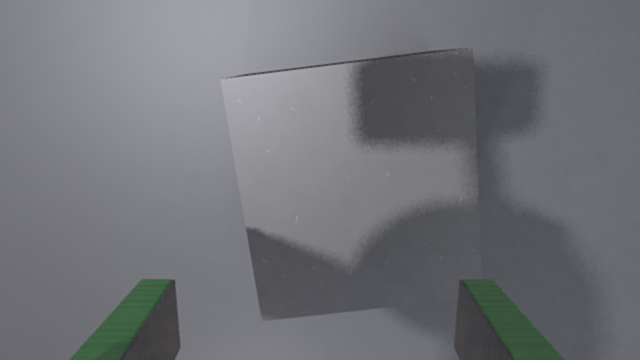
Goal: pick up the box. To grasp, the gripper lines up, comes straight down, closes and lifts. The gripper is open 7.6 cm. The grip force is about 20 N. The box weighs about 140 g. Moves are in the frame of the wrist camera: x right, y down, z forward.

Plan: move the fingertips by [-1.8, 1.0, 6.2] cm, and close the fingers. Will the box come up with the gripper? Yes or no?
No

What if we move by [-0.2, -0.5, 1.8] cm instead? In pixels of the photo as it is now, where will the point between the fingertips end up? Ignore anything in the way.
[310, 282]
